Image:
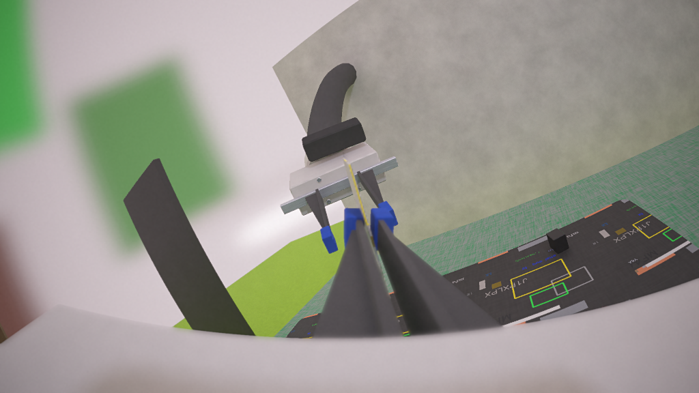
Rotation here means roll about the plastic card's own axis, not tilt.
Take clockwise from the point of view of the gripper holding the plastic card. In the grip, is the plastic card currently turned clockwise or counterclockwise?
counterclockwise
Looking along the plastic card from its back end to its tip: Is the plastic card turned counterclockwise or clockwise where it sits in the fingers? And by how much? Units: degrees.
17.5° counterclockwise
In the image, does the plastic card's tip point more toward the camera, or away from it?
away
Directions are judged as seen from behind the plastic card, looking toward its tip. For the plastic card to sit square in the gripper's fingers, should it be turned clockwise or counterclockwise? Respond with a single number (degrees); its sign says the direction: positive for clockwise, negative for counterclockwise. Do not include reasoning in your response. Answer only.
17.5
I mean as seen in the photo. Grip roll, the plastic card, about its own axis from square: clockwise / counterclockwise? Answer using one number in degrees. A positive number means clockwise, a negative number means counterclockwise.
-17.5
